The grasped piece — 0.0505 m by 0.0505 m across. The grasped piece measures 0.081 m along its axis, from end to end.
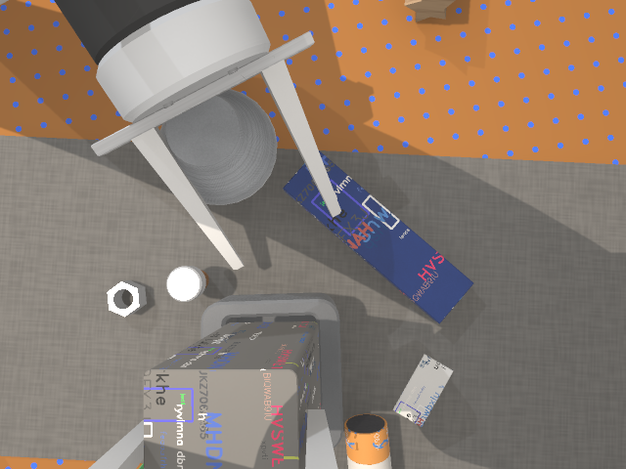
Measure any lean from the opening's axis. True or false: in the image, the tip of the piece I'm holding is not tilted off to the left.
True
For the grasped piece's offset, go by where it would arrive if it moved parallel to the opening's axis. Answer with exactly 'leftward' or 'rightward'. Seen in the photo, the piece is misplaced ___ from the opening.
rightward
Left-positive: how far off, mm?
-2 mm
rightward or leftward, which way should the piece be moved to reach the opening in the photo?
leftward
